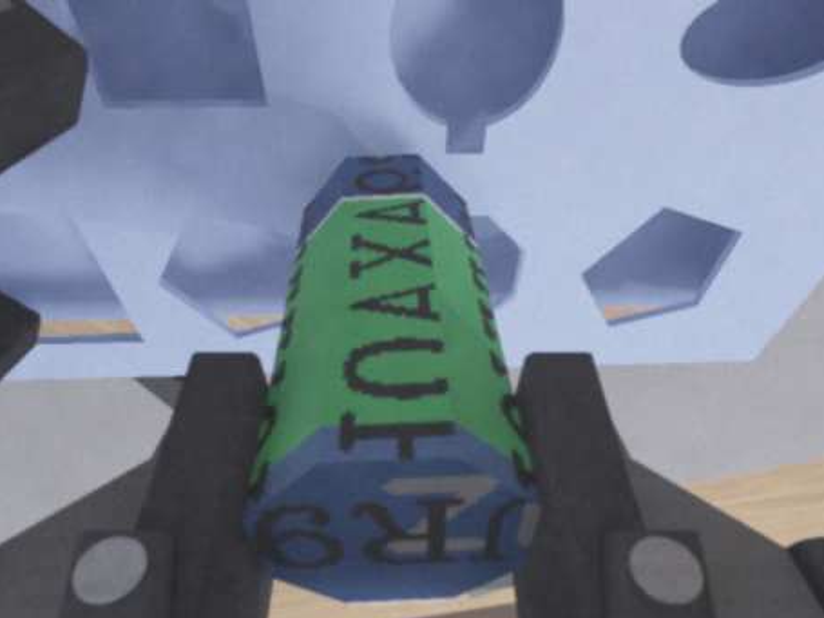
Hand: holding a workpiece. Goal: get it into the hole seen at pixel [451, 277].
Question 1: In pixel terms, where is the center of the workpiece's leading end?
(386, 237)
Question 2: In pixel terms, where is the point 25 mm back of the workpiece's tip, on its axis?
(389, 339)
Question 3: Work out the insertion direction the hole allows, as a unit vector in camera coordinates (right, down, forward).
[-0.04, -0.83, 0.55]
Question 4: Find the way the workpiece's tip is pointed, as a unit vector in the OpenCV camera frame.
[-0.03, -0.75, 0.66]
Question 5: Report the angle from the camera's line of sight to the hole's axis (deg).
41
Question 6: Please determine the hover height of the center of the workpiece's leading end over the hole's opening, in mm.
7.9
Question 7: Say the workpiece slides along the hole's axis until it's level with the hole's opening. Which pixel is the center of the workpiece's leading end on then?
(385, 207)
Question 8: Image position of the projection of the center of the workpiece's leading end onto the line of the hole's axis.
(455, 307)
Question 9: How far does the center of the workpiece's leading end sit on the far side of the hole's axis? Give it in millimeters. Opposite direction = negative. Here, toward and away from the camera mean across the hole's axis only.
-16.0
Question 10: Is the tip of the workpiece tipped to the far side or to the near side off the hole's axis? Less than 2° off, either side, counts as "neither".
far side
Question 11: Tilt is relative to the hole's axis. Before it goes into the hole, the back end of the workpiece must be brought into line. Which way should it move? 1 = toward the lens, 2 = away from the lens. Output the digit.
2
